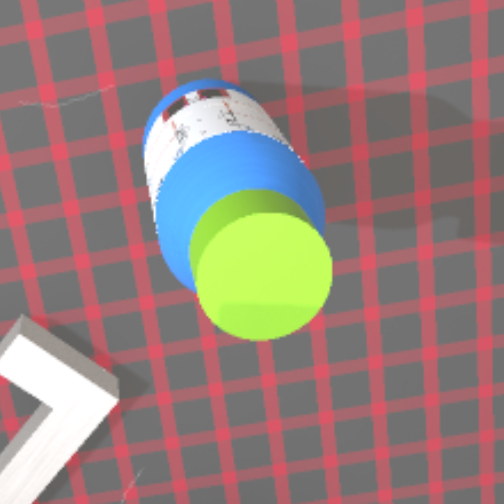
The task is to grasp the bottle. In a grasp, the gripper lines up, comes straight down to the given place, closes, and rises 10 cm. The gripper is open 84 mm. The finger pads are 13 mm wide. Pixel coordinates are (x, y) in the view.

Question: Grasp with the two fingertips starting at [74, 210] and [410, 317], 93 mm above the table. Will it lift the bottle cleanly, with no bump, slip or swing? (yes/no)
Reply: yes
